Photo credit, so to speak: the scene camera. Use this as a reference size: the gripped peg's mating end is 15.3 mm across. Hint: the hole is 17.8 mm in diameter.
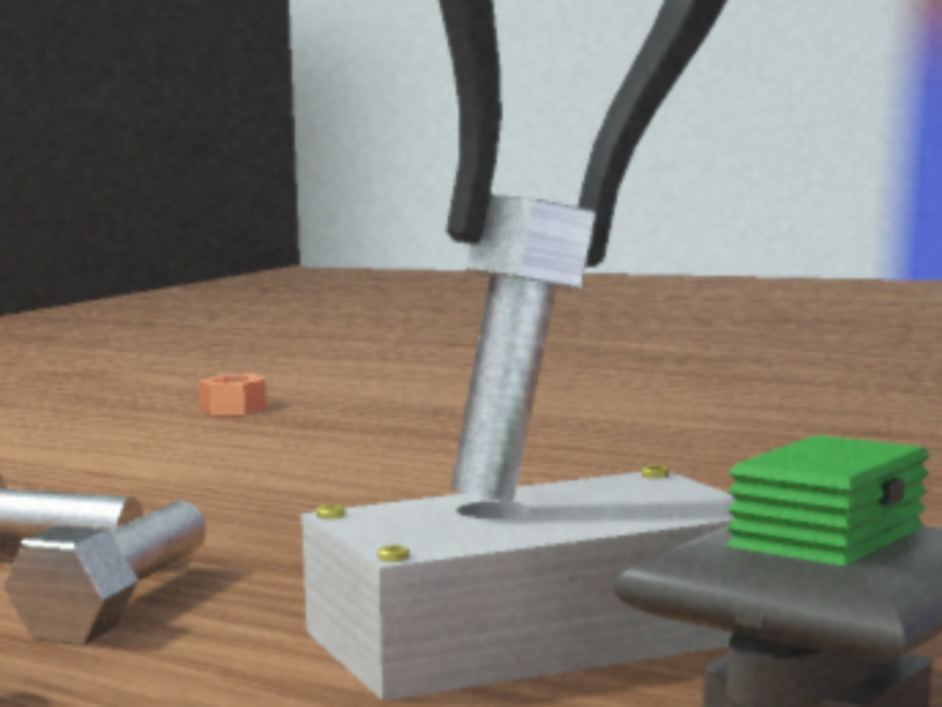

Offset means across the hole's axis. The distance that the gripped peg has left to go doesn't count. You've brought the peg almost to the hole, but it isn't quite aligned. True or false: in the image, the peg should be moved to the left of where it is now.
False
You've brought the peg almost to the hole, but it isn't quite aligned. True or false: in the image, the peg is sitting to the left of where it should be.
True
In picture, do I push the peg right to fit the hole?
Yes
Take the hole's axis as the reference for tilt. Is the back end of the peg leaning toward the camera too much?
No
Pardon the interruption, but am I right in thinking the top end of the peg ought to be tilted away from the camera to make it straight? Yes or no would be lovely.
No
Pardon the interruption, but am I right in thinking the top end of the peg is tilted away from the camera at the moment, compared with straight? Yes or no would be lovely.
Yes
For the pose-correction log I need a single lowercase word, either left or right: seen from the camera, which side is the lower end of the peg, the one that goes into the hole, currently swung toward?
left
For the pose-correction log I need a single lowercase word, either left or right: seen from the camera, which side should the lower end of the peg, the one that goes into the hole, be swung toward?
right
